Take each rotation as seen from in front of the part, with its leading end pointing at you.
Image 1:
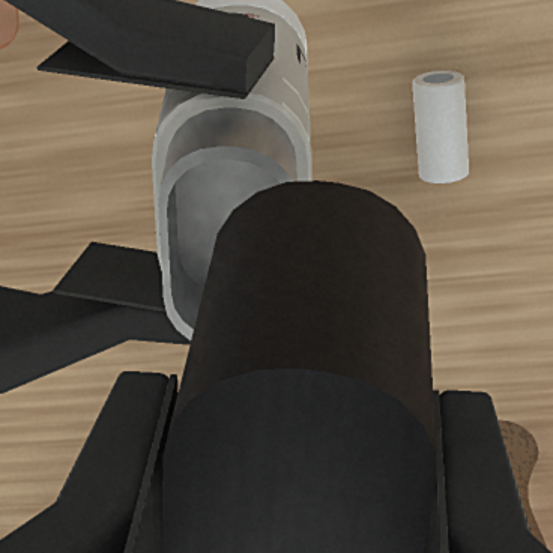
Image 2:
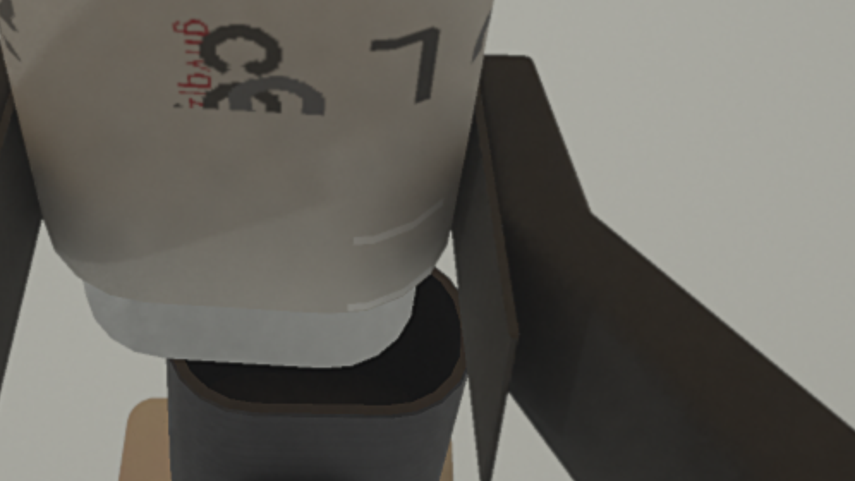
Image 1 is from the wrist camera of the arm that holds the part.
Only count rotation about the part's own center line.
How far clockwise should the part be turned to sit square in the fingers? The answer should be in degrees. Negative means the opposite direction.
3
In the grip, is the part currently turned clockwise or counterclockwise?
Counterclockwise
